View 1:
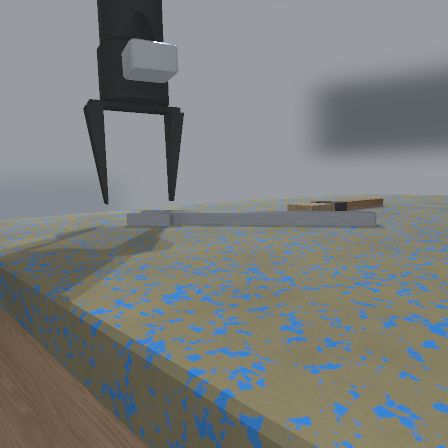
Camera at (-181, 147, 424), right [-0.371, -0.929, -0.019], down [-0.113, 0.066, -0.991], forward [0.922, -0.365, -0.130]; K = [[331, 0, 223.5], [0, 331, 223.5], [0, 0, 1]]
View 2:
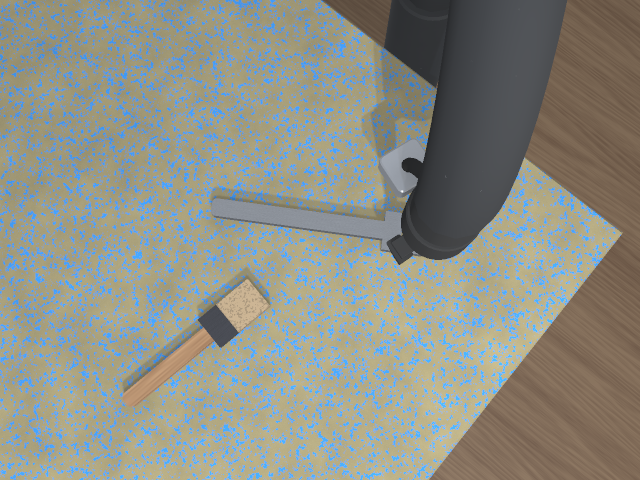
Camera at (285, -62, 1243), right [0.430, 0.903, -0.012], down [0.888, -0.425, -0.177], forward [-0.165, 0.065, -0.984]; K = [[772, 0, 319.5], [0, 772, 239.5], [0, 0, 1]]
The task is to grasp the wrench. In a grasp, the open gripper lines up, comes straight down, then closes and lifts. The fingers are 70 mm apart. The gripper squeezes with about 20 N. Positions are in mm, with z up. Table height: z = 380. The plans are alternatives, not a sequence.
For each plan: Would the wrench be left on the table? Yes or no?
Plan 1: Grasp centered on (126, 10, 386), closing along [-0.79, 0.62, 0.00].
No
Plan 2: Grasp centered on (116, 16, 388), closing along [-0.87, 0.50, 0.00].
No
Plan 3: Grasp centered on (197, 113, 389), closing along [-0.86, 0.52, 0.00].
Yes
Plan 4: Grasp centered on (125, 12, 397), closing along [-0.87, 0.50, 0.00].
Yes
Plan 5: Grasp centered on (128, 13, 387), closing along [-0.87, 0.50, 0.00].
No
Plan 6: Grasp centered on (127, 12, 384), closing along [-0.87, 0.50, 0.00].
No
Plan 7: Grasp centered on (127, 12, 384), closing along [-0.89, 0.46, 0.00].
No
